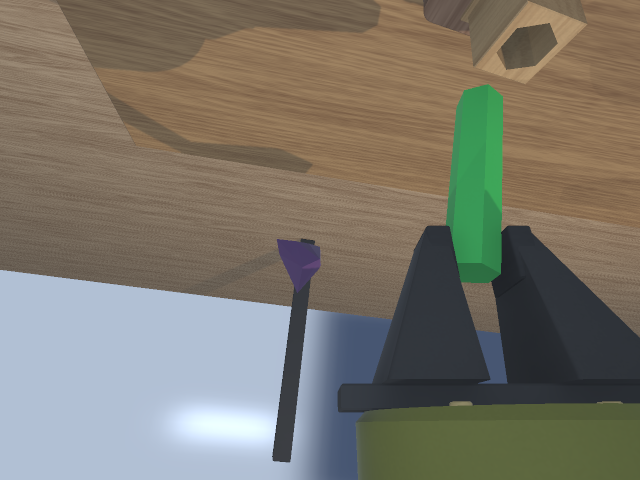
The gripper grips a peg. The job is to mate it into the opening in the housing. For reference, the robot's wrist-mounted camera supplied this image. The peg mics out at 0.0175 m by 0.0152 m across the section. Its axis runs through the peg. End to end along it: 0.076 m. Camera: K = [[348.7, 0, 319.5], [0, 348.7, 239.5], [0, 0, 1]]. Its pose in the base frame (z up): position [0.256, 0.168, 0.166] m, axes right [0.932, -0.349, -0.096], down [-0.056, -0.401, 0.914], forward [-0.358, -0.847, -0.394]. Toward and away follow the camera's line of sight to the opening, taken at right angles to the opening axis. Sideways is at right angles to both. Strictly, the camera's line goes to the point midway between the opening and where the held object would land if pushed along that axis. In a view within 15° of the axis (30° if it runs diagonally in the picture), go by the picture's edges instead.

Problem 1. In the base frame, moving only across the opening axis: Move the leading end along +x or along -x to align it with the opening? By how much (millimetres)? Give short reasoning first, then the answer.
Move right ≈ 17.9 mm, along [0.98, 0.18, 0.00]
Move to the far side ≈ -15.2 mm, along [0.18, -0.98, 0.00]
x: 17.9 × 0.98 + -15.2 × 0.18 = 14.8 mm
=> 14.8 mm +x

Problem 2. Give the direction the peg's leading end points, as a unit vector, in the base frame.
[0.11, -0.09, -0.99]

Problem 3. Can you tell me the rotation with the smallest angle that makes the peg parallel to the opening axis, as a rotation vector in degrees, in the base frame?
[5, 6, 0]

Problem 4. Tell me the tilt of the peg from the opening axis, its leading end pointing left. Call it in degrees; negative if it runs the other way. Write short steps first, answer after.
Leading end at (479, 102)
50 mm back along its center line: (473, 203)
If it were straight, that would be at (490, 209)
The difference has a component of 15.0 px left
At about 3.15 px/mm, that's 15.0 / 3.15 = 4.8 mm
Its back end leans asin(4.8 / 50) = 6° that way, so its leading end points right
=> -6

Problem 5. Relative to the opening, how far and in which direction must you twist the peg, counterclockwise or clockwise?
Twist it 16° clockwise.

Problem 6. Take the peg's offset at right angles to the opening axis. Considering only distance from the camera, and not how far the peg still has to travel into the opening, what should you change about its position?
Move it closer to the camera

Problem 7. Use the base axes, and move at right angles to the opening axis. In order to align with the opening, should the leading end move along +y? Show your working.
Move right ≈ 17.9 mm, along [0.98, 0.18, 0.00]
Move to the far side ≈ -15.2 mm, along [0.18, -0.98, 0.00]
y: 17.9 × 0.18 + -15.2 × -0.98 = 18.1 mm
=> Yes

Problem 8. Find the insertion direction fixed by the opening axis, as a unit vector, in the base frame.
[0.00, 0.00, -1.00]

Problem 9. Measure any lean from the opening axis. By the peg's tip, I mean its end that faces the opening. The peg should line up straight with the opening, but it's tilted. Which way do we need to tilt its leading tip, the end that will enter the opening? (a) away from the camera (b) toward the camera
b

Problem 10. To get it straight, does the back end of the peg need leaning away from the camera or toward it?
Away from the camera

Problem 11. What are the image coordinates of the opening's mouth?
(526, 48)

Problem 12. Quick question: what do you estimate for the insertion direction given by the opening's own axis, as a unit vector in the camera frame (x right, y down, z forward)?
[0.10, -0.91, 0.39]

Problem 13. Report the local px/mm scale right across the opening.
3.5

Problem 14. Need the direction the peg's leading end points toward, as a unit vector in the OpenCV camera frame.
[0.23, -0.88, 0.42]

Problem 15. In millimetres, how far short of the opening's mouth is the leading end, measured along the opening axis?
3.6 mm

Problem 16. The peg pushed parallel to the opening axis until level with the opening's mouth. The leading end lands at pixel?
(478, 95)
